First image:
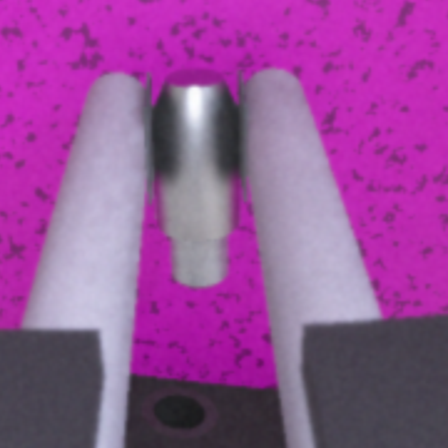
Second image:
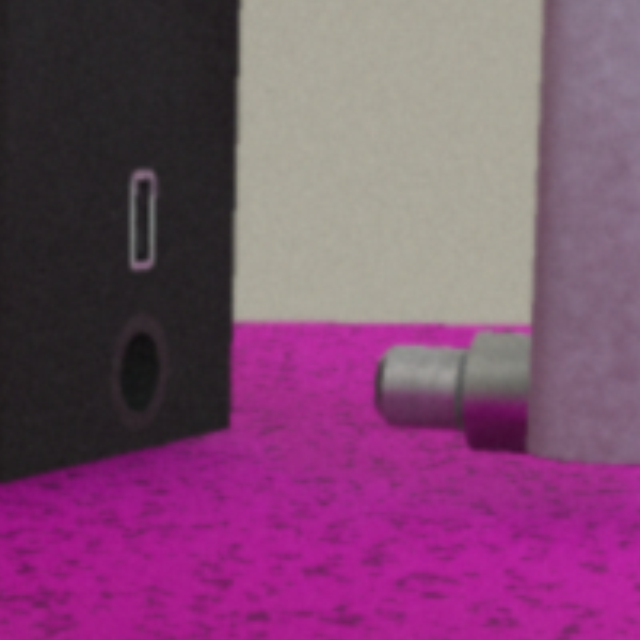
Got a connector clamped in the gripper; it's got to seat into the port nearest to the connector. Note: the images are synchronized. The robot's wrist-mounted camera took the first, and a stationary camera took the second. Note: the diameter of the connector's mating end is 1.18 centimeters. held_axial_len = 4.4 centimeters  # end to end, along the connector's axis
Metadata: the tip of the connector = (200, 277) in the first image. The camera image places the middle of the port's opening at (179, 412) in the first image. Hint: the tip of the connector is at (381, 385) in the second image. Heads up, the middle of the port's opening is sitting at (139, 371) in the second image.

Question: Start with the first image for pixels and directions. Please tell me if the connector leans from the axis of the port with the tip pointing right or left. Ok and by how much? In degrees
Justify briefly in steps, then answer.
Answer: Tip at (200, 277)
30 mm back along its center line: (196, 148)
If it were straight, that would be at (218, 149)
The difference has a component of 22.4 px left
At about 5.16 px/mm, that's 22.4 / 5.16 = 4.3 mm
Its back end leans asin(4.3 / 30) = 8° that way, so its tip points right
=> 8 deg right

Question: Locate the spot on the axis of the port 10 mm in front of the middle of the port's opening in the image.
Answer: (184, 380)

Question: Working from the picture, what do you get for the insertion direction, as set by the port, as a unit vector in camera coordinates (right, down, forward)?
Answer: [-0.12, 0.94, 0.32]

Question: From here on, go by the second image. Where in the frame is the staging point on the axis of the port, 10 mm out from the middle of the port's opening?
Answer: (198, 376)

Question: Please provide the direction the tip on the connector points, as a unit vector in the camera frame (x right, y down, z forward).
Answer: [-0.94, -0.08, 0.33]

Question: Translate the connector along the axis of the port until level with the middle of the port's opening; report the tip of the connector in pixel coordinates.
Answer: (140, 365)

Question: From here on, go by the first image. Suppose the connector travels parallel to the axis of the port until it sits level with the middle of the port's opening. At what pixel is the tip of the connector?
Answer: (179, 414)
